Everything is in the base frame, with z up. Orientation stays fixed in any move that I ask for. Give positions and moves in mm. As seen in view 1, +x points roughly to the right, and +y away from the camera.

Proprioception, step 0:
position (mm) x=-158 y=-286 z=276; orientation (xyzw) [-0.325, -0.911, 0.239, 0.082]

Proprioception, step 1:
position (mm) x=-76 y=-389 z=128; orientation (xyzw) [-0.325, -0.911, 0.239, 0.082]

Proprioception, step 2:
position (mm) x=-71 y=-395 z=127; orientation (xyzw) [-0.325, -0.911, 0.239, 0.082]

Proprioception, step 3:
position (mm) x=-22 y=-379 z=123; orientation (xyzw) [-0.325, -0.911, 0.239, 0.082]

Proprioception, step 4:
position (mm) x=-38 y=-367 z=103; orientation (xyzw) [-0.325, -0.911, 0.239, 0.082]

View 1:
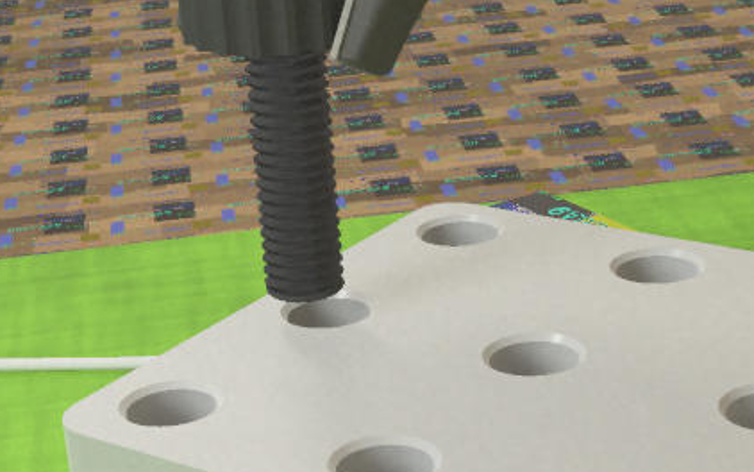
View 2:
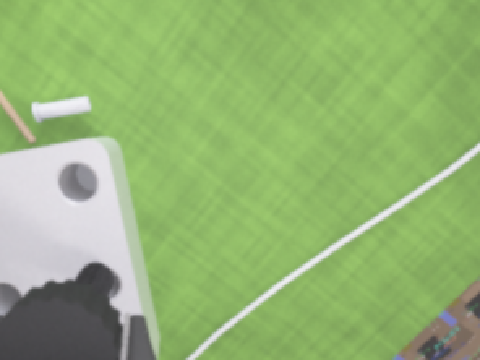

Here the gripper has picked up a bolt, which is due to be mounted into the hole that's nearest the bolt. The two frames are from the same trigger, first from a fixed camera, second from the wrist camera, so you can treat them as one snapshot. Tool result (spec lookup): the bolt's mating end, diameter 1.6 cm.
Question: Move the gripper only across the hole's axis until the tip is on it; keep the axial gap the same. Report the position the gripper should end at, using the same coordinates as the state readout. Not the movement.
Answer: x=-35 y=-362 z=103

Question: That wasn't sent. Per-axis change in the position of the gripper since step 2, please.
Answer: x=33 y=28 z=-24

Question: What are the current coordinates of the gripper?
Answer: x=-38 y=-367 z=103

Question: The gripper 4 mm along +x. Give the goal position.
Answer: x=-34 y=-367 z=103
